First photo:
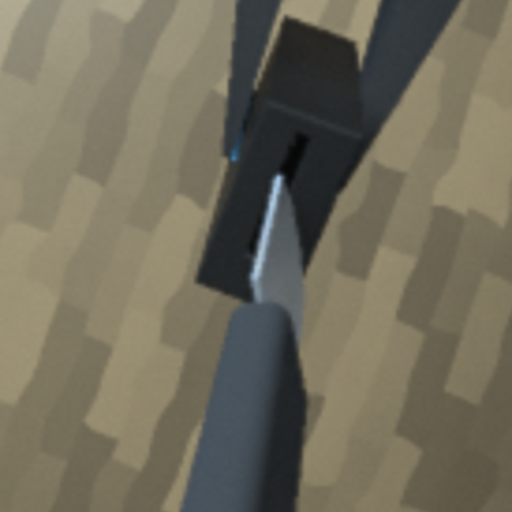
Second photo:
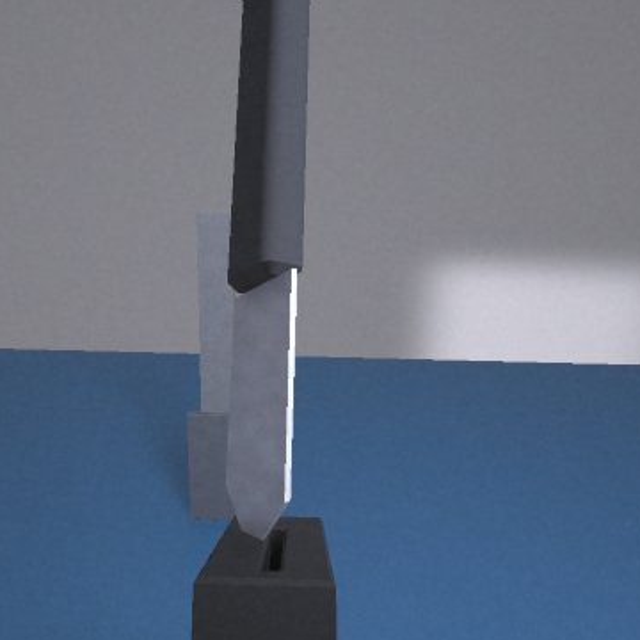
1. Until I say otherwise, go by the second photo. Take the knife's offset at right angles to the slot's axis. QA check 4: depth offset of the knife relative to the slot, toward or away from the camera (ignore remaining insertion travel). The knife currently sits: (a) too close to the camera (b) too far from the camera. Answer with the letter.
b
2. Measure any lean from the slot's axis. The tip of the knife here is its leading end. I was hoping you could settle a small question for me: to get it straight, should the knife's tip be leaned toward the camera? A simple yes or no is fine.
No
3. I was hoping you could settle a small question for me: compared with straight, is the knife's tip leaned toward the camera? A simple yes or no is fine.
Yes
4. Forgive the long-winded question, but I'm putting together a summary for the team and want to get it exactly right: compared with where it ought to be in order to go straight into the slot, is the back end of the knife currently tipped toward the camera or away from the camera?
Away
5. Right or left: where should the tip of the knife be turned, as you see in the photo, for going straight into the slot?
right
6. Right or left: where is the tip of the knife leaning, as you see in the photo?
left
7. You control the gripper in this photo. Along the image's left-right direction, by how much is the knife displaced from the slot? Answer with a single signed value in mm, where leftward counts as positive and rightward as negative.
+4.2 mm
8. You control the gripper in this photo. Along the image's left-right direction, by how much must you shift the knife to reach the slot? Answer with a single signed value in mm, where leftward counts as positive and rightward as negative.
-4.2 mm
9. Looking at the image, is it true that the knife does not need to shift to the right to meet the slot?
No
